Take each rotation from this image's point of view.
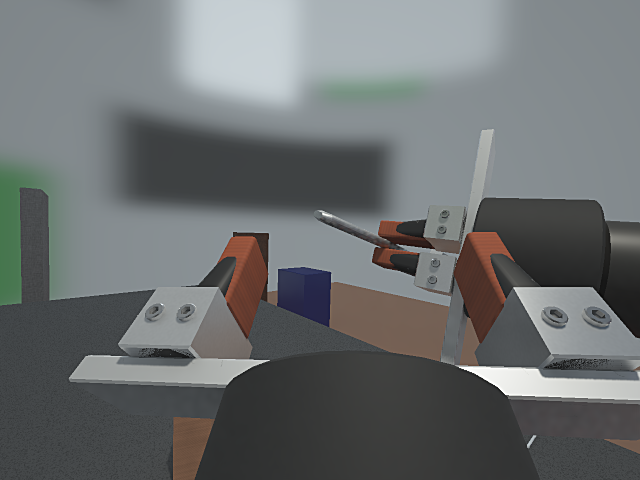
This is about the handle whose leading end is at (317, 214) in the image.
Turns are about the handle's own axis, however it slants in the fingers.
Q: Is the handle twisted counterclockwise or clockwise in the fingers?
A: clockwise

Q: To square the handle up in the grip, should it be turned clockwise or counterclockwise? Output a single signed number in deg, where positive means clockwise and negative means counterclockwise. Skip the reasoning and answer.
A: -16
